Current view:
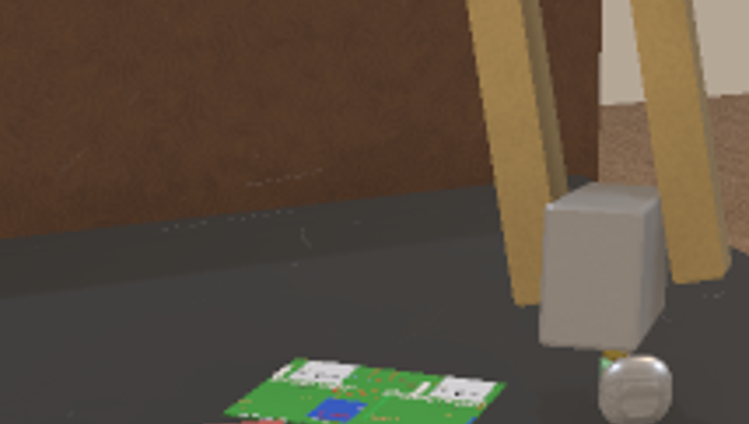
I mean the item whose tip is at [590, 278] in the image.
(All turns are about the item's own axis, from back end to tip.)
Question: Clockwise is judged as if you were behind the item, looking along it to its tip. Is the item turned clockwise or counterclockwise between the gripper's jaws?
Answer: counterclockwise

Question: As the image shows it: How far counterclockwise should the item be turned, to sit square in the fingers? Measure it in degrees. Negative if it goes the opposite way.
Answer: +12

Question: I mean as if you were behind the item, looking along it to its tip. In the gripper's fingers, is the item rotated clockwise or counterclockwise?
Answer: counterclockwise
